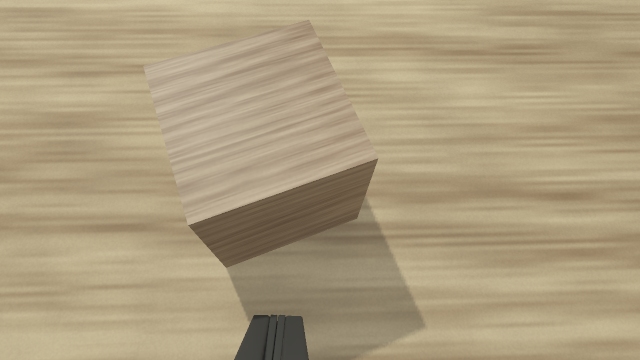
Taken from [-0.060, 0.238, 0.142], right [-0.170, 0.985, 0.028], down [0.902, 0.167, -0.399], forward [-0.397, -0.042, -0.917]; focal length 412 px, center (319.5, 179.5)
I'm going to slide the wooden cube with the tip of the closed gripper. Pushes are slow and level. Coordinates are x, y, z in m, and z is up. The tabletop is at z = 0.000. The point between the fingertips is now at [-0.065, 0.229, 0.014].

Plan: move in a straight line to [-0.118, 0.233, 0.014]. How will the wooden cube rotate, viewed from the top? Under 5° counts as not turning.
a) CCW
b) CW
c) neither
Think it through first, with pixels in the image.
The push goes from [278, 336] to [324, 174].
In the image, it goes mostly up.
The center of mass is at [264, 152]. Projected to the push's height, it's at [267, 166].
The push's line passes right of the center of mass.
Pushing up, right of the center of mass, turns it counterclockwise.
Answer: a

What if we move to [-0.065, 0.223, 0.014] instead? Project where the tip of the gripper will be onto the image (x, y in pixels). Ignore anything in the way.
[259, 333]
